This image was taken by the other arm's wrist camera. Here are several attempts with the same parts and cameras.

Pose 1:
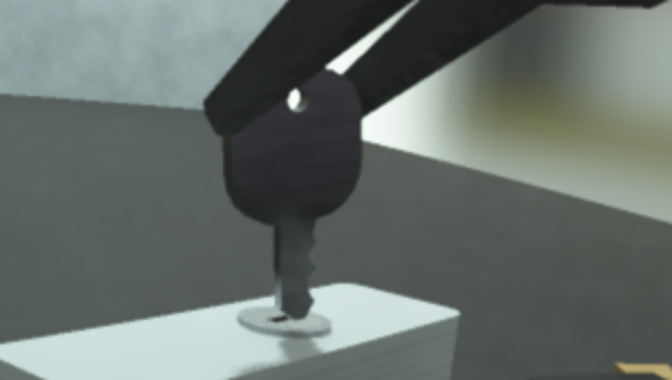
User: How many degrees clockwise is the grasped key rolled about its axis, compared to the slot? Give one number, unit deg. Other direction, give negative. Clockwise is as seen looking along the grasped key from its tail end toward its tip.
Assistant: 19
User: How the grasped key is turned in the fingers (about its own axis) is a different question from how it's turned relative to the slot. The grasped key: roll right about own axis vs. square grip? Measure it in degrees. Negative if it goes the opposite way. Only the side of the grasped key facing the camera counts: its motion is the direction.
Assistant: -20
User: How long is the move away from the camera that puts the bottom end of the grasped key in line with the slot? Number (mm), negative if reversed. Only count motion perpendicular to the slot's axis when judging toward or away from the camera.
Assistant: 7.1
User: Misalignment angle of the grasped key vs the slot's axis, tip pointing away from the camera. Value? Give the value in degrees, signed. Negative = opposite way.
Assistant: 7
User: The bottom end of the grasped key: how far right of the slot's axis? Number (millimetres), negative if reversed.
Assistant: 2.2
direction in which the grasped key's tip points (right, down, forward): [0.02, 0.97, 0.24]

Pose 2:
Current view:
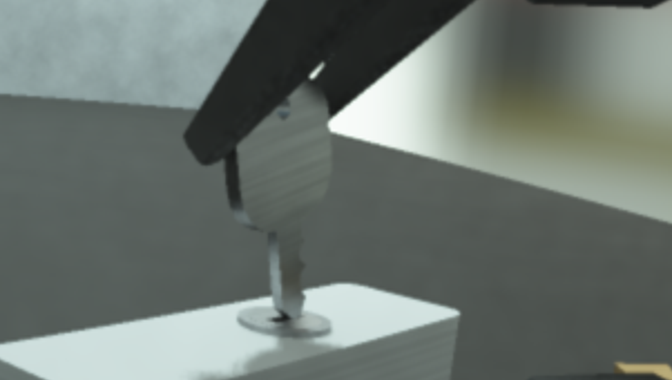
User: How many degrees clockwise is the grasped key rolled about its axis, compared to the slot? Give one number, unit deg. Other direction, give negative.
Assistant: 0
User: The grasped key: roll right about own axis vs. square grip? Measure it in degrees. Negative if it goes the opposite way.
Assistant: 0
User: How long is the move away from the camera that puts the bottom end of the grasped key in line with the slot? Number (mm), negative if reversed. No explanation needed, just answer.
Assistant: -0.3
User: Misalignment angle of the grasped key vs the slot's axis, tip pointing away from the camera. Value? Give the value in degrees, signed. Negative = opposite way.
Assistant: 9
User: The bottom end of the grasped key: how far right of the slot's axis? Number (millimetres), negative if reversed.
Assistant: 1.3
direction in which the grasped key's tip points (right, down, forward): [0.07, 0.96, 0.27]

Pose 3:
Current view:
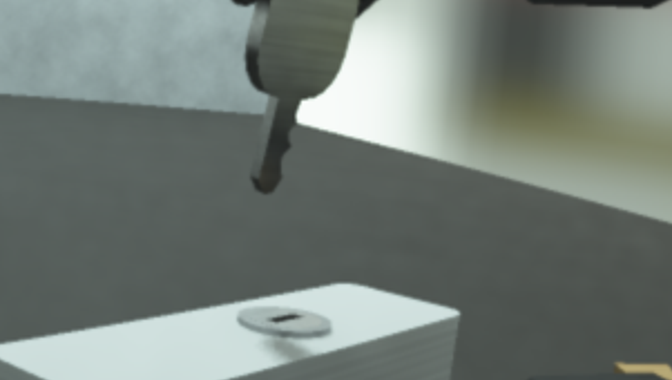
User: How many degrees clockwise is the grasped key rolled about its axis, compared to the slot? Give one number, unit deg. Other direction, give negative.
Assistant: 0
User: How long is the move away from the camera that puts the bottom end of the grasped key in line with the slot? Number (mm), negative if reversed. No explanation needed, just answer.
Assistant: -4.7
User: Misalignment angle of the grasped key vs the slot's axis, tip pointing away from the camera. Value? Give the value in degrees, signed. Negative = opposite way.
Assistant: 5
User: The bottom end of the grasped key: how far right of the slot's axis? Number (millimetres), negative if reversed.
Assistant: -6.5
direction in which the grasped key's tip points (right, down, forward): [-0.23, 0.95, 0.22]

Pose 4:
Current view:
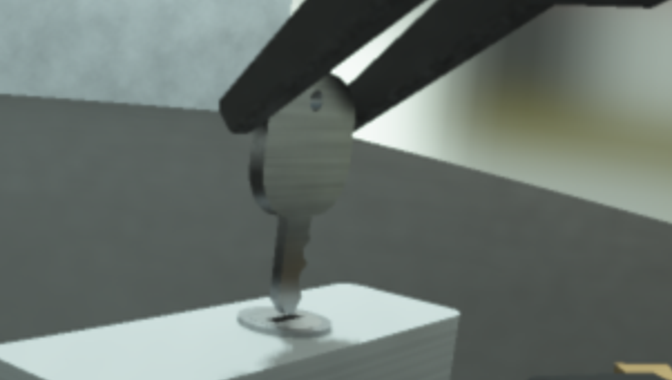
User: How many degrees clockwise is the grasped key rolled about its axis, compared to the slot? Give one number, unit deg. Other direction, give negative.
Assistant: 0
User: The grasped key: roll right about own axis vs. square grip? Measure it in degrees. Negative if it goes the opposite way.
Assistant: 0
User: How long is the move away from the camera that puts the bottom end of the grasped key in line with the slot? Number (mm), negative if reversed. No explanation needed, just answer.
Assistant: 0.0
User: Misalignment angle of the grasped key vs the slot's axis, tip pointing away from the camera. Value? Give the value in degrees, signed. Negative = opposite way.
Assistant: 0
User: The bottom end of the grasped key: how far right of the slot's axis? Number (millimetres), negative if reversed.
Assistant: 0.0
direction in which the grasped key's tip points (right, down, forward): [-0.11, 0.99, 0.13]

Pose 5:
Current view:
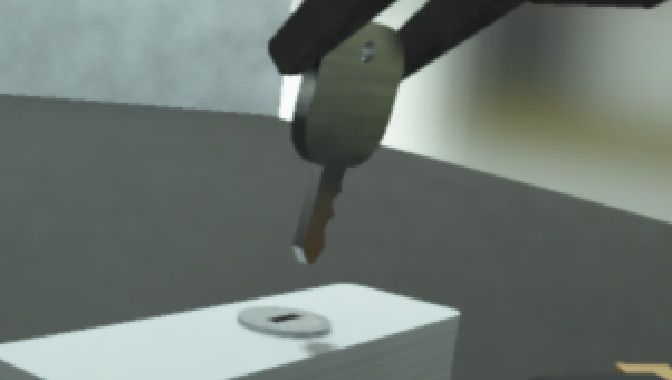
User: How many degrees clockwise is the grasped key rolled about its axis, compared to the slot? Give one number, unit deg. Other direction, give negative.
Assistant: 0
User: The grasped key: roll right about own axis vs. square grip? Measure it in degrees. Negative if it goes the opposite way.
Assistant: 0
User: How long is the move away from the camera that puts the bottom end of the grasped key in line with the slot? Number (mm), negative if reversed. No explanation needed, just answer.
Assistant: 2.1
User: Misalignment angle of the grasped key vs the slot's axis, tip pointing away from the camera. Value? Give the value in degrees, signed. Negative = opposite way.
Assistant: 4
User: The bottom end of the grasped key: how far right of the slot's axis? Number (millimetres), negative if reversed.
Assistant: 2.7
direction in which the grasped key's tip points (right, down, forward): [-0.24, 0.95, 0.20]

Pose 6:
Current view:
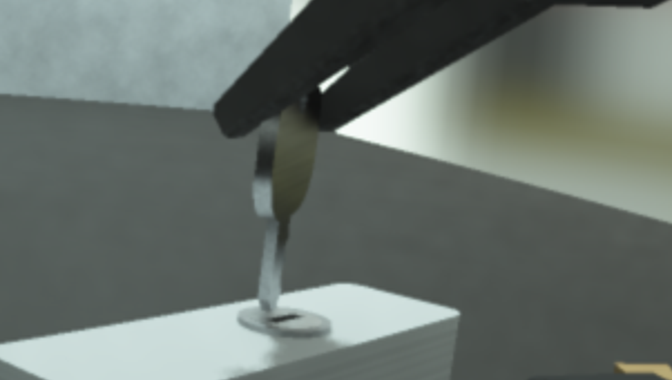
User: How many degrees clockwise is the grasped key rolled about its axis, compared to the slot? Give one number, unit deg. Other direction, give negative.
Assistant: -20
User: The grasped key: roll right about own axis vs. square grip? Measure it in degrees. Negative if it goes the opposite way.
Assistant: 20
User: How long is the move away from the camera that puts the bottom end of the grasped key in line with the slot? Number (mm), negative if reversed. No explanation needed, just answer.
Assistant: -2.4
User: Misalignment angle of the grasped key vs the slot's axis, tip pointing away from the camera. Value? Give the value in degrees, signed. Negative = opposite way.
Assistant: 4
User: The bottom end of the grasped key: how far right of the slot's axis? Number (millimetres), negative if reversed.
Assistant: -3.3
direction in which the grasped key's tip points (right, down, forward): [-0.12, 0.97, 0.20]

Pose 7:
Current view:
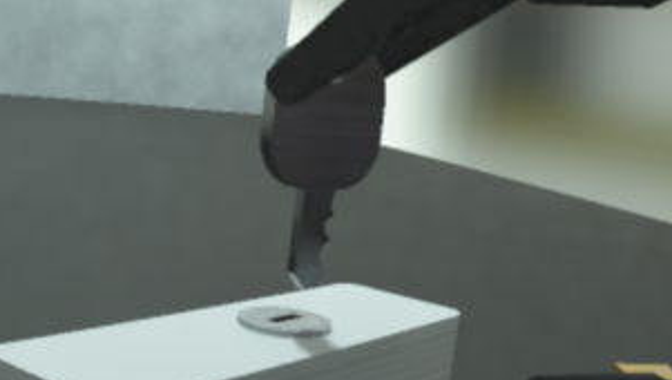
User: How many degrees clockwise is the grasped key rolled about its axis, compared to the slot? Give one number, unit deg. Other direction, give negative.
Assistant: 13
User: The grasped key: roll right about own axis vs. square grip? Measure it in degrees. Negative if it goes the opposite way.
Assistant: -30
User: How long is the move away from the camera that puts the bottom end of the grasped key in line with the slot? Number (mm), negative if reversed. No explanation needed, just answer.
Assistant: 2.3
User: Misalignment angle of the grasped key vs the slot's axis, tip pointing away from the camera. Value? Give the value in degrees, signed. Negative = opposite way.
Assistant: 0
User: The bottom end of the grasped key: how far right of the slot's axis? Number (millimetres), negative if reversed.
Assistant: 3.1
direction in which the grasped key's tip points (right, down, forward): [-0.11, 0.99, 0.13]

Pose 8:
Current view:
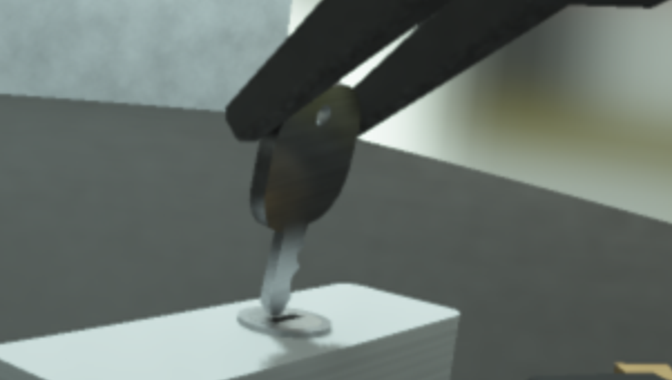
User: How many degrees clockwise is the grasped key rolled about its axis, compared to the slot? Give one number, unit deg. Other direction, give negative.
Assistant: -3
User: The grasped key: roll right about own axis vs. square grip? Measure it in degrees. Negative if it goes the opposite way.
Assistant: 1
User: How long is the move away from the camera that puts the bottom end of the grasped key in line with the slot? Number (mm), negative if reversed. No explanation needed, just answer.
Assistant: -1.4
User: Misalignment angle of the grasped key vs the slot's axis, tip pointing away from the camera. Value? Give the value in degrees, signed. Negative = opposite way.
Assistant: 13
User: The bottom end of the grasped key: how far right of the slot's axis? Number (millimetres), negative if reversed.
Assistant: -2.1
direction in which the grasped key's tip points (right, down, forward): [-0.19, 0.92, 0.35]
